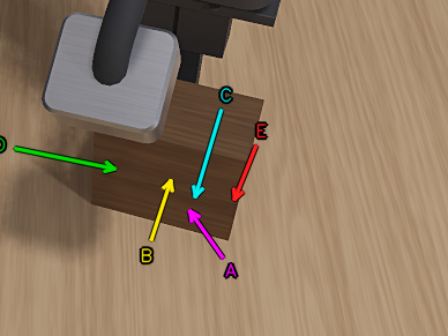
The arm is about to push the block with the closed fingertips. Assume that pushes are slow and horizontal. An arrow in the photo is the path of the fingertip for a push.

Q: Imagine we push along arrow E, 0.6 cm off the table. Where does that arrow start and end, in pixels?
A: From (255, 146) to (234, 199)

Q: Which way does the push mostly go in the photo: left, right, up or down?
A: down

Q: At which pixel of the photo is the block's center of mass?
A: (174, 154)

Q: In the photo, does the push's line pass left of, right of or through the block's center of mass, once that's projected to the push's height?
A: Right of it

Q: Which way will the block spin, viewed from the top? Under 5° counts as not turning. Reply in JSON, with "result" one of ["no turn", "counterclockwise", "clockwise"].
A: {"result": "clockwise"}
